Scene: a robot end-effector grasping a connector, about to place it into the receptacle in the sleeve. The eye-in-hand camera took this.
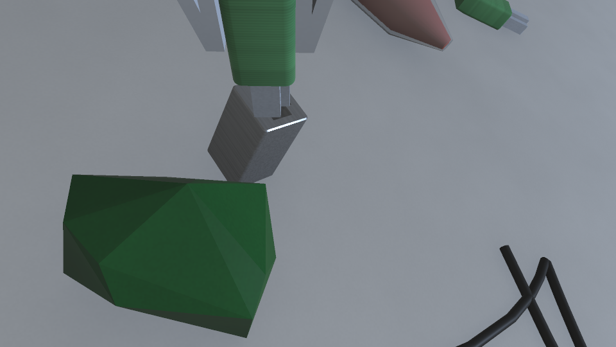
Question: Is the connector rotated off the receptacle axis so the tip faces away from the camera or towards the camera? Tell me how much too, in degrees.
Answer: away, 17 degrees
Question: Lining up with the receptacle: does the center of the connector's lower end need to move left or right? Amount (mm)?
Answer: right, 1.2 mm
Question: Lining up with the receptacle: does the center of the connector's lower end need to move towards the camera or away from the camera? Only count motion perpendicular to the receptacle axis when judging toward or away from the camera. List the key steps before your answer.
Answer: Tip at [268, 98], receptacle at [271, 101]
Gap along the axis ≈ 9.9 mm
Pushed straight in, it lands at [256, 123]
Its miss has a component of 25.9 px towards the camera
Scale that way ≈ 2.5 px/mm
Offset = 25.9 / 2.5 = 10.4 mm
Final answer: away
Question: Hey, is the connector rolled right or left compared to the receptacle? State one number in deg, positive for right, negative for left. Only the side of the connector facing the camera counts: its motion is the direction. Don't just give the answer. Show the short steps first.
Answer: Across its tip, its midline runs from [251, 98] to [285, 98]
Matched to the receptacle, that would run from [253, 106] to [282, 90]
So it's rolled about 35° left
Final answer: -35
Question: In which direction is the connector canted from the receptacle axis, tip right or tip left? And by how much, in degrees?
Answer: right, 17 degrees
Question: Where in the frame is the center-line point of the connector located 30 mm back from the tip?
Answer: [261, 10]
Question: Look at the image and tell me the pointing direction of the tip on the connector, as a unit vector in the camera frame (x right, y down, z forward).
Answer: [-0.03, 0.44, 0.90]
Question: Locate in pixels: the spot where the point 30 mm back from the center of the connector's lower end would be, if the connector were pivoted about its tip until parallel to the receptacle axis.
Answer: [316, 2]
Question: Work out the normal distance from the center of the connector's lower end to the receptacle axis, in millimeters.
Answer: 10.5 mm
